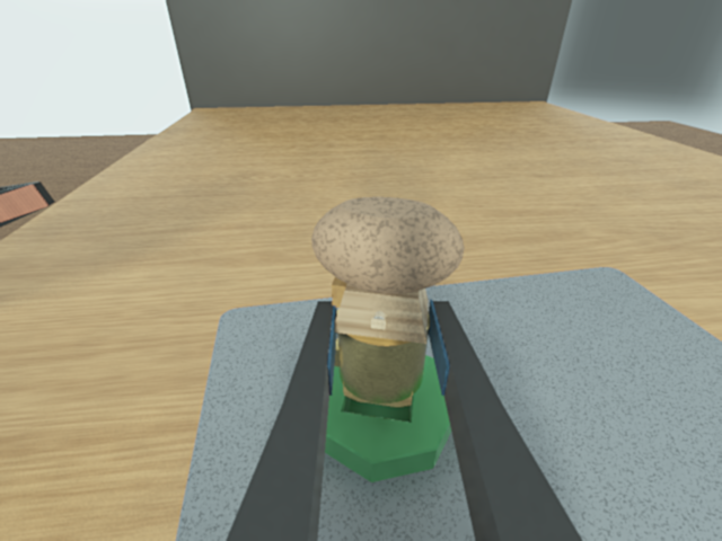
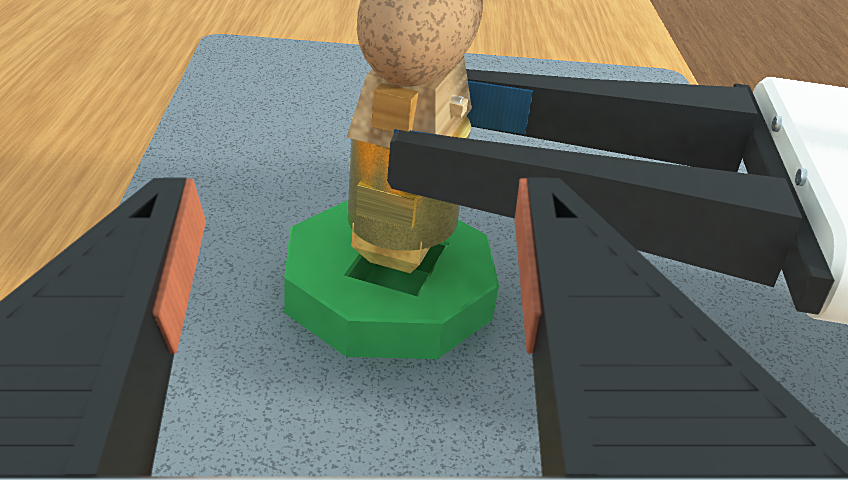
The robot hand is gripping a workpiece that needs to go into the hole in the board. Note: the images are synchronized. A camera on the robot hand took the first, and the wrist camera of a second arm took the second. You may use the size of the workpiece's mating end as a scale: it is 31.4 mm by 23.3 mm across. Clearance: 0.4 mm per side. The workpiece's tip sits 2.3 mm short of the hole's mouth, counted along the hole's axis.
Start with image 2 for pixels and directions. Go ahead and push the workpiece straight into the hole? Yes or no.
Yes. It's lined up and straight, so push it straight in.
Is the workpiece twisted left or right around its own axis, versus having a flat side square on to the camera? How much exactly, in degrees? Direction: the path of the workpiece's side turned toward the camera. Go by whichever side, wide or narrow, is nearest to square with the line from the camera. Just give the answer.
17° left
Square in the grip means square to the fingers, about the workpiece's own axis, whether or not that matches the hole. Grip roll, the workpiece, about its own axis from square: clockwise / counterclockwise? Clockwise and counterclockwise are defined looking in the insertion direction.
Clockwise
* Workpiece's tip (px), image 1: (379, 392)
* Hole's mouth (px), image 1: (379, 395)
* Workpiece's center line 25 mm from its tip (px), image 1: (381, 356)
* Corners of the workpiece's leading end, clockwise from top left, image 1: (363, 378), (400, 383), (397, 407), (358, 401)
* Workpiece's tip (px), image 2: (399, 252)
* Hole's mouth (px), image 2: (398, 258)
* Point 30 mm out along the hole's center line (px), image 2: (405, 182)
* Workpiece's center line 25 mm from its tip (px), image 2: (405, 189)
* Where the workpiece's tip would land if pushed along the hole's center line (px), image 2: (399, 258)
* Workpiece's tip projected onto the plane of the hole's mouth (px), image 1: (379, 395)
